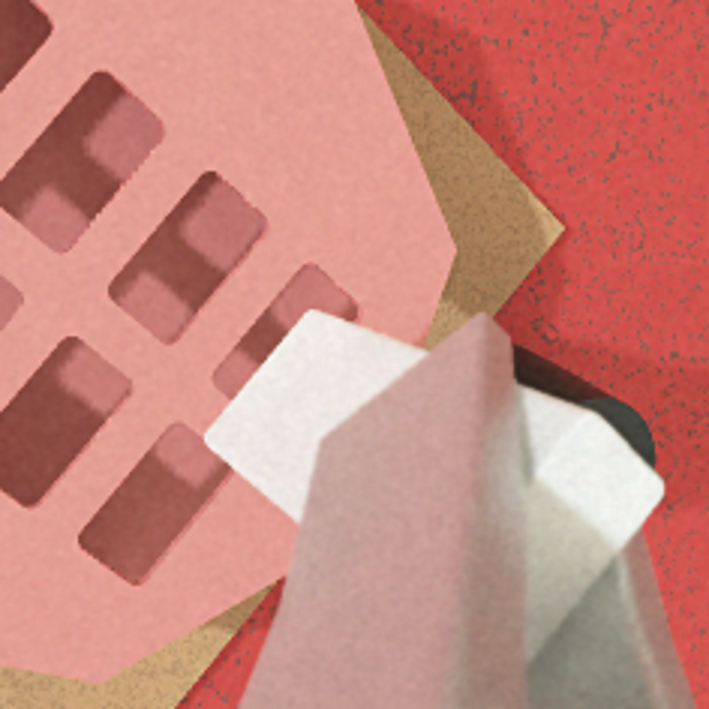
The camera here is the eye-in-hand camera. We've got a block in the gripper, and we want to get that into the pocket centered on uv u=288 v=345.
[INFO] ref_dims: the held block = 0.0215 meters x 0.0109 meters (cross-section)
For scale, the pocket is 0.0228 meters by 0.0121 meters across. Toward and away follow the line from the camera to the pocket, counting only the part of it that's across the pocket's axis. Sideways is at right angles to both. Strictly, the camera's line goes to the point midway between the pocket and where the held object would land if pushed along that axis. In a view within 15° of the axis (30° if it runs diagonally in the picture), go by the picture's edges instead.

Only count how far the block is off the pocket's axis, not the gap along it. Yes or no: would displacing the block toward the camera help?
No

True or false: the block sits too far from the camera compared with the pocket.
False

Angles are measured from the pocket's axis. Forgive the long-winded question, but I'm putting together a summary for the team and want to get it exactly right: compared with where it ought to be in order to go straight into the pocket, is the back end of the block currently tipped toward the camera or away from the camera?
Away

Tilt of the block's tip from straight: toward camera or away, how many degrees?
Toward, 2°

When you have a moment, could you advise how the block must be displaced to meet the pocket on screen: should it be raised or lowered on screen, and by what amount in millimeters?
Raised, 6.5 mm

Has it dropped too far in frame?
Yes
